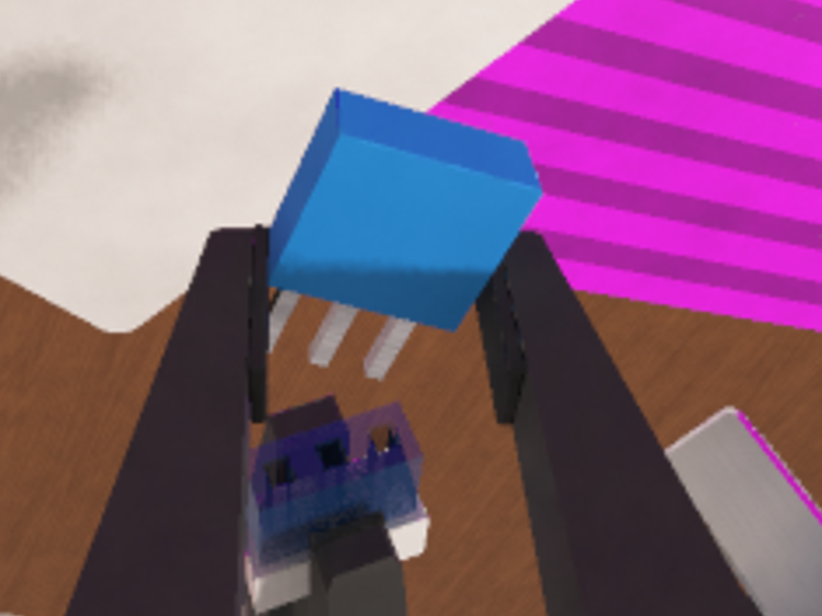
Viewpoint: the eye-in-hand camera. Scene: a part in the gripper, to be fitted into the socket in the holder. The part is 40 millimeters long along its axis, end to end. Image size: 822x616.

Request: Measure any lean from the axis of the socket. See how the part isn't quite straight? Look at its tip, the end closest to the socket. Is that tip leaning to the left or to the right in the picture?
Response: Left
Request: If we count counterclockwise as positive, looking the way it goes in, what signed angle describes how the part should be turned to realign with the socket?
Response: 19°
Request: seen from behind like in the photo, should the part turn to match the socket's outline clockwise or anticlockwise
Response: anticlockwise
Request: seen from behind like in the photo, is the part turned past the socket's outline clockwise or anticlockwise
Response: clockwise
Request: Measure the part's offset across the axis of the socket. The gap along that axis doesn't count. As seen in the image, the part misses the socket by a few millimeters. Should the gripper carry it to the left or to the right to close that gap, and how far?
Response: To the right, 2 mm
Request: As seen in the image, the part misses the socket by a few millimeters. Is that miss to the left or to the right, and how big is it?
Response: To the left, 2 mm
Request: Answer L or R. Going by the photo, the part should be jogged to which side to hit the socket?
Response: R
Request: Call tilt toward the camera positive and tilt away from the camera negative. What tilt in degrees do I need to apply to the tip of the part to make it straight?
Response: -7°
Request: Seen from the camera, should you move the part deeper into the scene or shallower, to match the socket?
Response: Shallower
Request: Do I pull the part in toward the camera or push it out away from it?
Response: Pull it in toward the camera, 3 mm.
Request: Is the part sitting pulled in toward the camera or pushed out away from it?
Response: Pushed out away from the camera, 3 mm.
